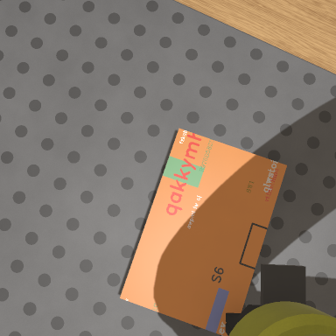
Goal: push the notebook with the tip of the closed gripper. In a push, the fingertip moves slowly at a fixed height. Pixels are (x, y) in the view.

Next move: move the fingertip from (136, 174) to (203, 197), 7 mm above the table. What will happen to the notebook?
It slides, and turns clockwise by about 20° (seen from above).

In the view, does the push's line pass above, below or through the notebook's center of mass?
Above it

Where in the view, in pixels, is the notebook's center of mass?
(203, 230)
